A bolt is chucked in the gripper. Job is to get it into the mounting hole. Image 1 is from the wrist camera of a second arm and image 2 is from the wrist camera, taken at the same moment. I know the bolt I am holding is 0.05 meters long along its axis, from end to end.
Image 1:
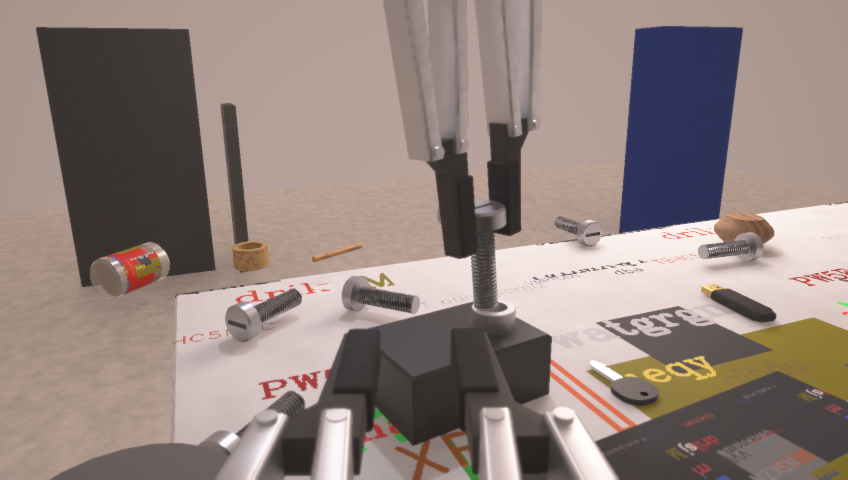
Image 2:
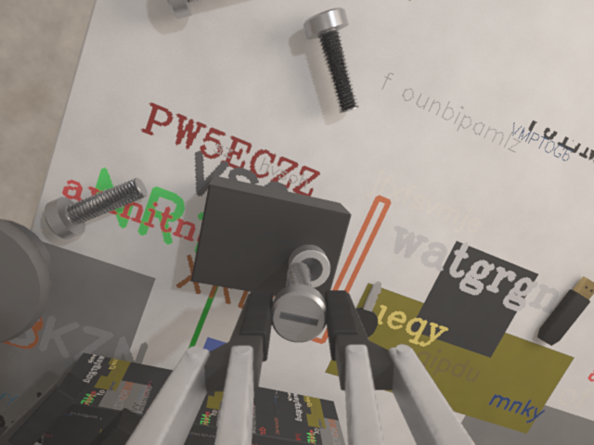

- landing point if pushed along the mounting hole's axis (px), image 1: (485, 310)
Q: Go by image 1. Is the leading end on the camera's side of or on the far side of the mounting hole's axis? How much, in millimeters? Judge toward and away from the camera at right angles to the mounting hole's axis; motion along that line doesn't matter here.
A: 5.0 mm to the camera's side
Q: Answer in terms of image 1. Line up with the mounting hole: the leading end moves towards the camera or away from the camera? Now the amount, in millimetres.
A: 5.0 mm away
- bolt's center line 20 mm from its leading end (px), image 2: (298, 288)
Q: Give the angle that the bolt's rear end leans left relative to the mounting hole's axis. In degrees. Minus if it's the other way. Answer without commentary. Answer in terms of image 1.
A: 4
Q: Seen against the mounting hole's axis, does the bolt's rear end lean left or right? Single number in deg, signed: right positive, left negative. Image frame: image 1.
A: -4
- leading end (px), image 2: (298, 272)
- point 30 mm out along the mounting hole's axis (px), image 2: (318, 294)
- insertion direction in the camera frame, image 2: [-0.11, -0.26, 0.96]
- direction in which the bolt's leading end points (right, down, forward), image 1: [0.09, 0.94, 0.32]
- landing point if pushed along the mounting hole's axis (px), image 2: (298, 270)
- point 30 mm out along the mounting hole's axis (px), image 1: (495, 248)
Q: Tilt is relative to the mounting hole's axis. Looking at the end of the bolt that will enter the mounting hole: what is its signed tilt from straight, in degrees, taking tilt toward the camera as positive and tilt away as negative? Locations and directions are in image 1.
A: -4°
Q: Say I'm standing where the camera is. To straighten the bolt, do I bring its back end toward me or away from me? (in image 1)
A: Away
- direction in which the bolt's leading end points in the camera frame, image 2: [-0.01, -0.25, 0.97]
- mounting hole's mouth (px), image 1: (493, 306)
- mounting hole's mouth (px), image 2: (310, 269)
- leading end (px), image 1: (485, 305)
